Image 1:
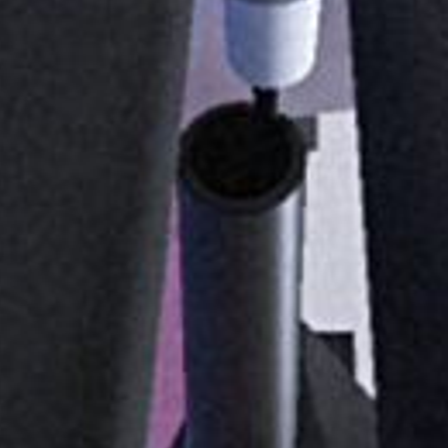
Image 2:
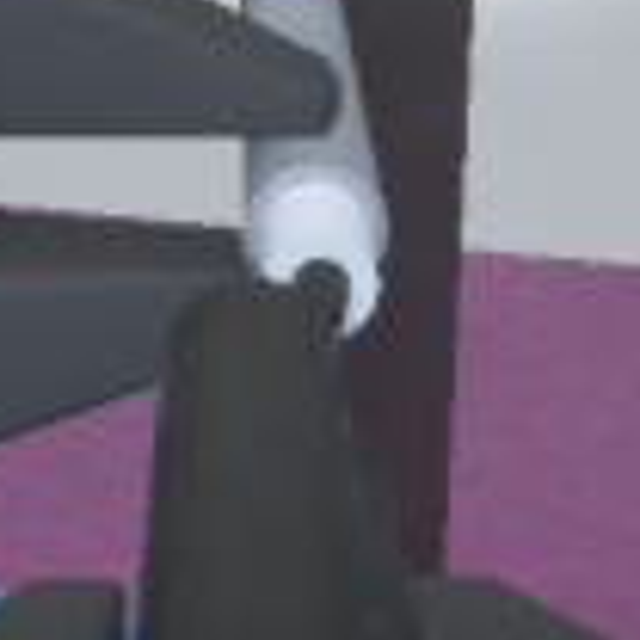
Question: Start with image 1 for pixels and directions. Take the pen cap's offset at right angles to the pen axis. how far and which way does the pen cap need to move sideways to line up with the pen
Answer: 2 mm right

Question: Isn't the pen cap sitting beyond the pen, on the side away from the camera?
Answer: No

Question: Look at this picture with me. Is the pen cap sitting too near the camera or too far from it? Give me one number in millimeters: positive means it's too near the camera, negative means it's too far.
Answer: +4 mm

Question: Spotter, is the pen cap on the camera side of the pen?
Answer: Yes
